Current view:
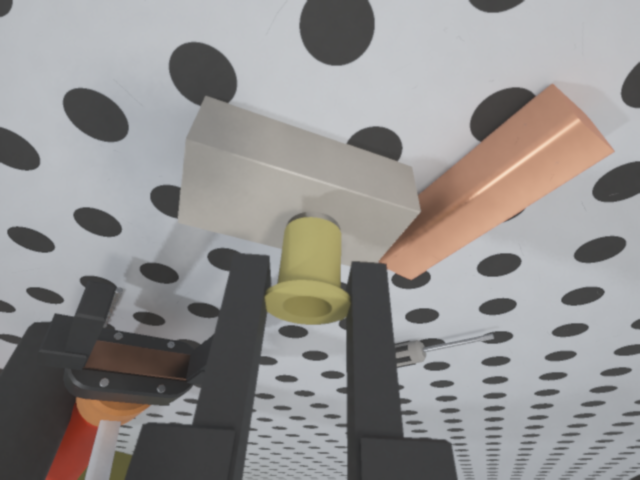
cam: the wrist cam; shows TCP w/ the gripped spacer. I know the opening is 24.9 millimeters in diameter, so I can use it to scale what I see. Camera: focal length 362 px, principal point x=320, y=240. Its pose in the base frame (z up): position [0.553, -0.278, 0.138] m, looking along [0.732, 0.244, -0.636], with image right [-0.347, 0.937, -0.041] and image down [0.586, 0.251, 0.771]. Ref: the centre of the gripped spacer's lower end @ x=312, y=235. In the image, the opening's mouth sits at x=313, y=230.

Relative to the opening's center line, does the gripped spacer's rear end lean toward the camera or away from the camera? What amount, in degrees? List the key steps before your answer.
If it were straight, the gripped spacer would be seen about 50° from end-on
It's seen about 54° from end-on
Its rear end leans 54 - 50 = 4° away from the camera, so its leading end points toward the camera
Answer: Away, 4°

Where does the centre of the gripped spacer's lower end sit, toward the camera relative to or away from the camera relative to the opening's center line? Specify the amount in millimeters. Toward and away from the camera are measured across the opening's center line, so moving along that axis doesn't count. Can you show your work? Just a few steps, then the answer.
Leading end at x=312, y=235, opening at x=313, y=230
Gap along the axis ≈ 17.2 mm
Pushed straight in, it lands at x=315, y=204
Its miss has a component of 26.4 px toward the camera
Scale that way ≈ 1.56 px/mm
Offset = 26.4 / 1.56 = 16.9 mm
Answer: Toward, 16.9 mm

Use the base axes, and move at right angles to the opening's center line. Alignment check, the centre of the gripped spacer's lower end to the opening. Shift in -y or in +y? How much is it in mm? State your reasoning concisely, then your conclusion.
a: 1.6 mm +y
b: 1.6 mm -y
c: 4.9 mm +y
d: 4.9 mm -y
Move right ≈ 0.0 mm, along [-0.29, 0.96, 0.00]
Move away from the camera ≈ 16.9 mm, along [0.96, 0.29, 0.00]
y: 0.0 × 0.96 + 16.9 × 0.29 = 4.9 mm
Answer: c

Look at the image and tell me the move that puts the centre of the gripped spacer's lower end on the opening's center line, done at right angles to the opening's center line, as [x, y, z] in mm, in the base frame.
[16.2, 4.9, 0.0]

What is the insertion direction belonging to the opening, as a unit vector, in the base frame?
[0.00, 0.00, -1.00]

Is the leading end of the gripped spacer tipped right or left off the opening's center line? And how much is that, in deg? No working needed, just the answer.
0°

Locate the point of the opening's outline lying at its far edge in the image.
x=311, y=247

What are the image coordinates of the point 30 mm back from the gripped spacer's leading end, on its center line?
x=307, y=306

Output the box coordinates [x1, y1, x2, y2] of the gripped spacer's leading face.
[284, 217, 341, 251]

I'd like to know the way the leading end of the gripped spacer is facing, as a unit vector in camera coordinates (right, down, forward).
[0.05, -0.81, 0.59]

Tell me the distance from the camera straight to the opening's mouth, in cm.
16.5 cm

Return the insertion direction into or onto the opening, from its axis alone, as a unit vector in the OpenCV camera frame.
[0.04, -0.77, 0.64]

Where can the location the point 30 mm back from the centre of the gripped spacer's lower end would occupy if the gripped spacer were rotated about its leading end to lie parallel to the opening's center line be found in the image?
x=308, y=303
